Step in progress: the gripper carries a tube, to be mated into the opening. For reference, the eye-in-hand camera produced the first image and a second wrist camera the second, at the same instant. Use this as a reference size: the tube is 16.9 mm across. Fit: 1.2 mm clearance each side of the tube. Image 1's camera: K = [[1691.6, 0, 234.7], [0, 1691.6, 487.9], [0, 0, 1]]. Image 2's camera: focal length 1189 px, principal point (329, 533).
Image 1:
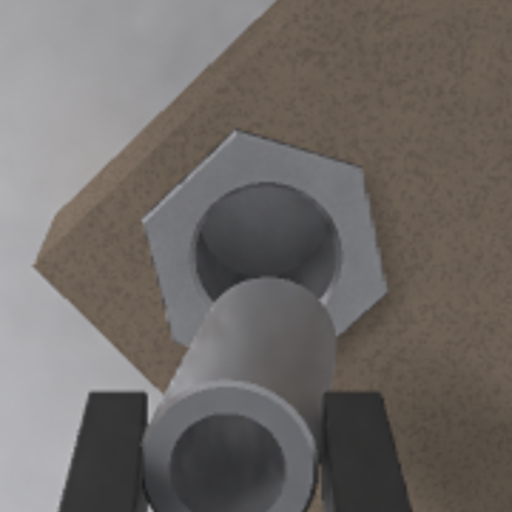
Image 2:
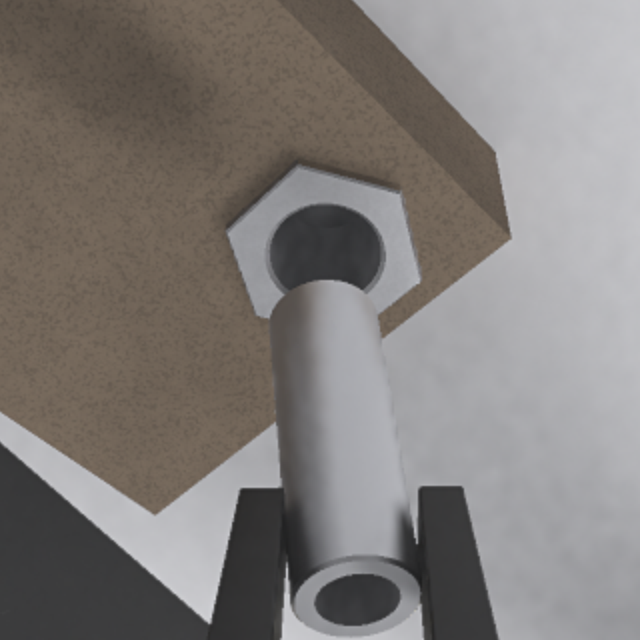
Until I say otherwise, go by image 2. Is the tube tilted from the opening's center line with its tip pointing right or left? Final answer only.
Left

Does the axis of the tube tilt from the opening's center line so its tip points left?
Yes

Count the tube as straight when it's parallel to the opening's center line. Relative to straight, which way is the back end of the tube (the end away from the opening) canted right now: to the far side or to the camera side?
Far side

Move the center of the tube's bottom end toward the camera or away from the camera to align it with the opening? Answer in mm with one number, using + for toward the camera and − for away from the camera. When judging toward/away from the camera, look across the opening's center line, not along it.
-4.3
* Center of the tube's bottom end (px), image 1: (268, 345)
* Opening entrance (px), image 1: (265, 258)
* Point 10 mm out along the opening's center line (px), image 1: (267, 277)
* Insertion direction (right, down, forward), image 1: [0.00, -0.38, 0.93]
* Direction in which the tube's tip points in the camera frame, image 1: [0.09, -0.30, 0.95]
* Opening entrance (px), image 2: (325, 257)
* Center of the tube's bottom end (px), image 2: (323, 324)
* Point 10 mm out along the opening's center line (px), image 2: (324, 290)
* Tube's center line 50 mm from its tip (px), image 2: (355, 579)
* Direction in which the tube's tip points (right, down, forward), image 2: [-0.08, -0.76, 0.64]
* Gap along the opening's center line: 25.8 mm
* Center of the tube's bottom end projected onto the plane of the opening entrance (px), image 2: (325, 235)
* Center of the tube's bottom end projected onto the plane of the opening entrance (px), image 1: (264, 289)

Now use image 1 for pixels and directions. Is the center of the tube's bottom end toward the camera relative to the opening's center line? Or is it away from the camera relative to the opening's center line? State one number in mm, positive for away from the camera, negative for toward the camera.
4.3

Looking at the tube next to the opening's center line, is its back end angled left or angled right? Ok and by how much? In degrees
Left, 5°

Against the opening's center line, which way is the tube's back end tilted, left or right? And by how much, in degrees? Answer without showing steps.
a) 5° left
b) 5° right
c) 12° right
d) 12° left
a

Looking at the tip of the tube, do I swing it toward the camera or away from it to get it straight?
Toward

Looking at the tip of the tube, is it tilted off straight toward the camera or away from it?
Away
